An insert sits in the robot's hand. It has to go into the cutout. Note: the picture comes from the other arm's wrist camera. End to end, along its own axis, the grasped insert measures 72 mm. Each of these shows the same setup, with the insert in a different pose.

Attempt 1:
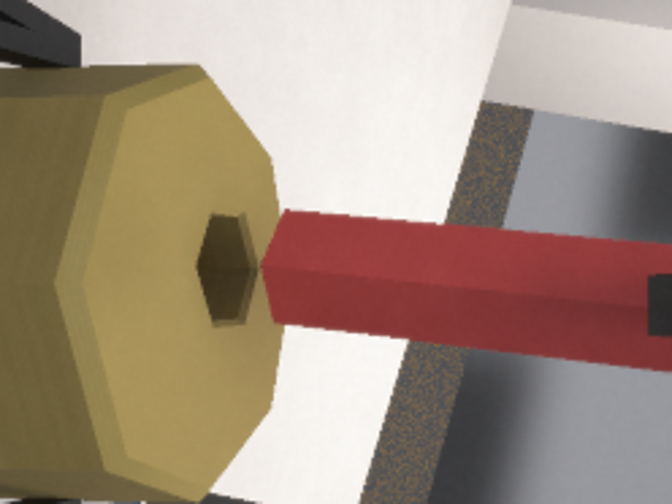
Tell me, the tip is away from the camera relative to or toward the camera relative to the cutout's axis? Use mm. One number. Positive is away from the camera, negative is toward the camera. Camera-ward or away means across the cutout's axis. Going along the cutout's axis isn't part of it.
-7.6
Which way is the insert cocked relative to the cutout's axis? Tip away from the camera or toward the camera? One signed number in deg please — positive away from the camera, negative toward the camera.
8
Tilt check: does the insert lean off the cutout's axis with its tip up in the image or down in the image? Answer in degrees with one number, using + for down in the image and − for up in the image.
-6
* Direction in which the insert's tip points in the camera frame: [-0.97, -0.10, 0.22]

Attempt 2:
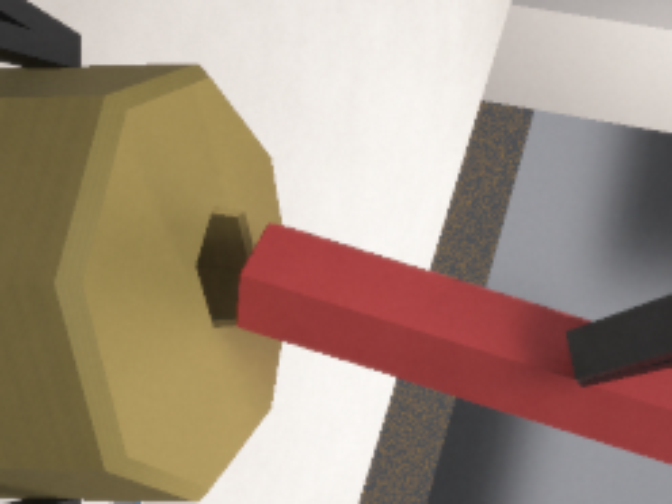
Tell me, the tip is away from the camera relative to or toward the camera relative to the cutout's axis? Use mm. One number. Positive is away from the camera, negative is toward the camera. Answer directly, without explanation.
-2.0
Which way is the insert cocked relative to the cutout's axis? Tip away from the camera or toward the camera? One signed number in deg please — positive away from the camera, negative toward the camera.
-3
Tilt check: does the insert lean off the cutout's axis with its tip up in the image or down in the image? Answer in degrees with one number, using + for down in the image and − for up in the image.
-17
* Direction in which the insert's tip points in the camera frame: [-0.95, -0.30, 0.03]

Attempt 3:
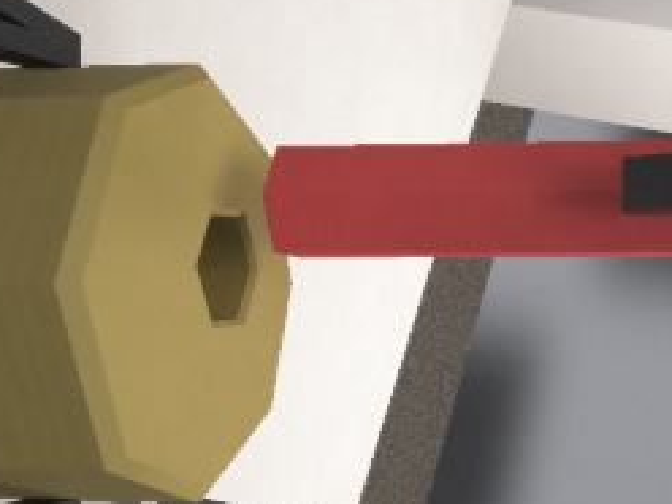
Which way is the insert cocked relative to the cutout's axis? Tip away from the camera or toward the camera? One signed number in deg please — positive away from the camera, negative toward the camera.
0
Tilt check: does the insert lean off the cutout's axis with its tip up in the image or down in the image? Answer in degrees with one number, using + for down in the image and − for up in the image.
0
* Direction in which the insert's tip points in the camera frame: [-1.00, 0.00, 0.09]

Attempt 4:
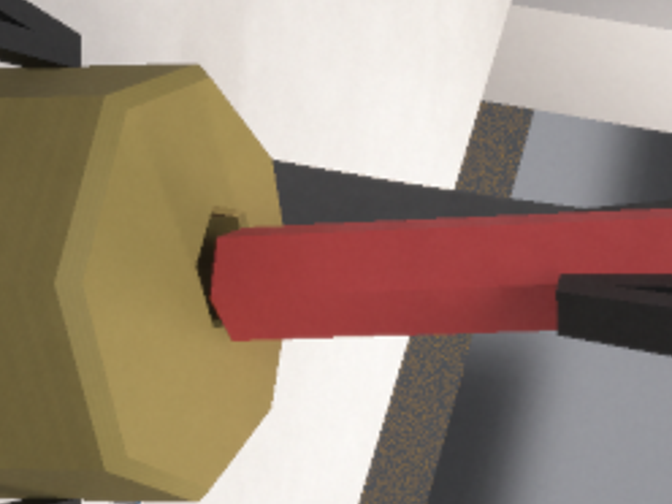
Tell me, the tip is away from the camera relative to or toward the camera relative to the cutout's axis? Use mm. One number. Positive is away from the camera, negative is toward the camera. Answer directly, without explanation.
0.9
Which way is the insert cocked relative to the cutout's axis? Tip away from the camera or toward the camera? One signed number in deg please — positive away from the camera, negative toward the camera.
0
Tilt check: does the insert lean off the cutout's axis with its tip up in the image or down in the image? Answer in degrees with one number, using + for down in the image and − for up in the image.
2
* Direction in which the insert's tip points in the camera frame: [-1.00, 0.04, 0.09]

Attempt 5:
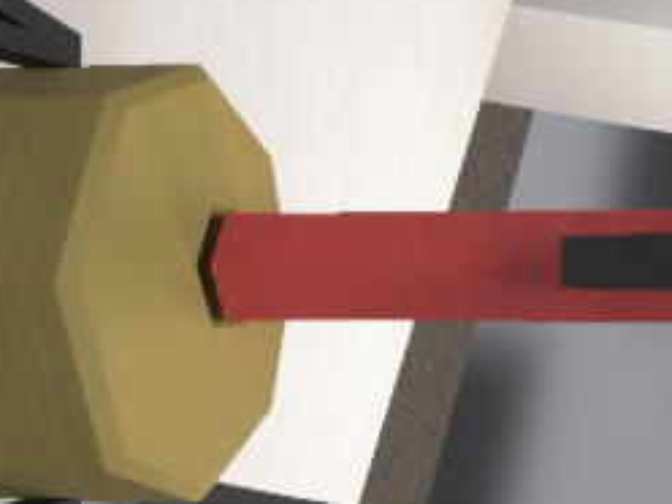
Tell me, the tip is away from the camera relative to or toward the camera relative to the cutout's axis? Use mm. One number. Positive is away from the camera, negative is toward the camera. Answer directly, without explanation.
0.0
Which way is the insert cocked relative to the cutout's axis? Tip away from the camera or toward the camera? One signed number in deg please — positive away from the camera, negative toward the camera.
0
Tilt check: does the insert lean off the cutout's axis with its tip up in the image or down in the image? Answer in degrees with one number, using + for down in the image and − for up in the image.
0
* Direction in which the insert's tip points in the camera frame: [-1.00, 0.00, 0.09]
